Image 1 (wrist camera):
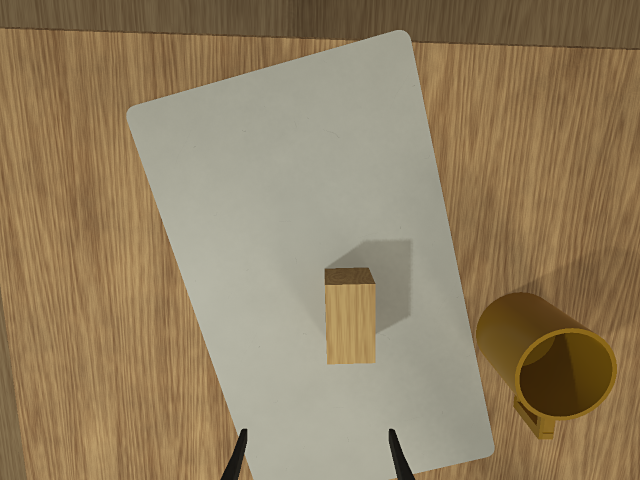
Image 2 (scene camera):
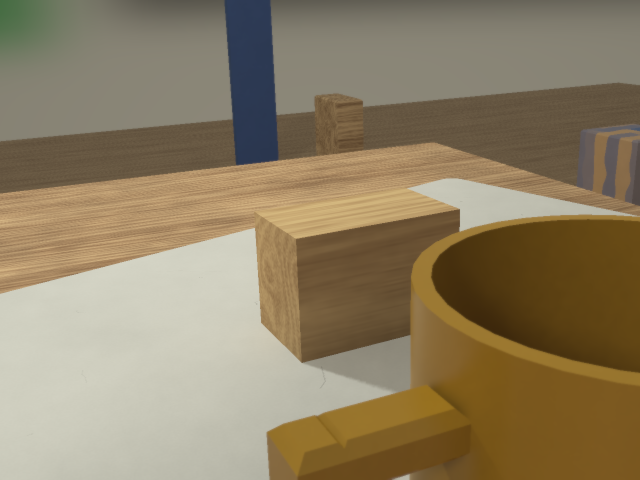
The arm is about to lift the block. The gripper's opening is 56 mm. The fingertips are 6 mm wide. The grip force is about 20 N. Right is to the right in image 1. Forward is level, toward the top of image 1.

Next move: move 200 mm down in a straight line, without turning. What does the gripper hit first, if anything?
The block
